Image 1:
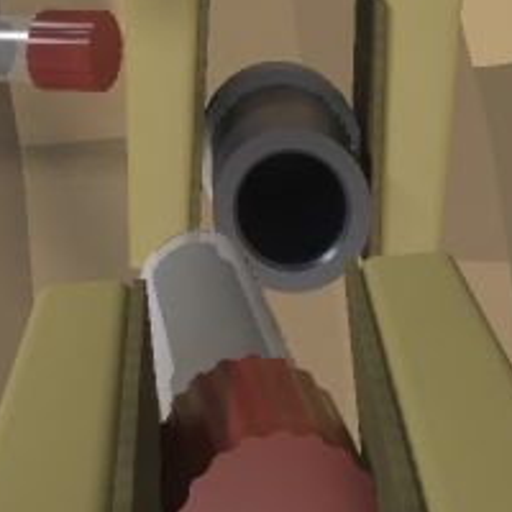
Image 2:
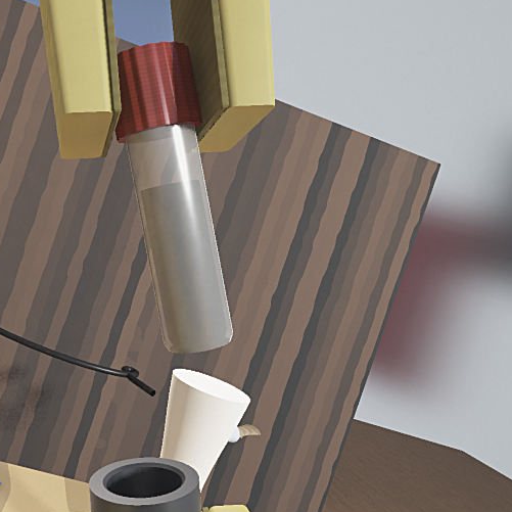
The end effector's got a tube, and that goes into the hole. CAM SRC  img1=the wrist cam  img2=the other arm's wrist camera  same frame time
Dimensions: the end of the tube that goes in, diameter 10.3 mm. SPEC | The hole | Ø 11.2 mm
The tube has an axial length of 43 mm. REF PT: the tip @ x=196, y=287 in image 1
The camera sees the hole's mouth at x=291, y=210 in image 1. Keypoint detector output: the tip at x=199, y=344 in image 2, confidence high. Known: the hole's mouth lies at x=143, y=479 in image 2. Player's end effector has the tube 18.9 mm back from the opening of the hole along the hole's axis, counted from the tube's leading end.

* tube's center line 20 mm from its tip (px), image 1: x=227, y=381
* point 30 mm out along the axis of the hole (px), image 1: x=315, y=325
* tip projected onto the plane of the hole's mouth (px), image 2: x=207, y=471
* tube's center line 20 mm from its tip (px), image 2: x=174, y=212
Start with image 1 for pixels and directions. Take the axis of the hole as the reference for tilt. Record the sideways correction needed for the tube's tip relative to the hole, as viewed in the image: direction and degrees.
Right, 6.9°
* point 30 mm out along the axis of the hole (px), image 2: x=130, y=274
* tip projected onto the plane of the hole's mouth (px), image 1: x=197, y=219
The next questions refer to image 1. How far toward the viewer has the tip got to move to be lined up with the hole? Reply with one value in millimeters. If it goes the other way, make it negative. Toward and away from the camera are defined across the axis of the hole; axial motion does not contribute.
0.2
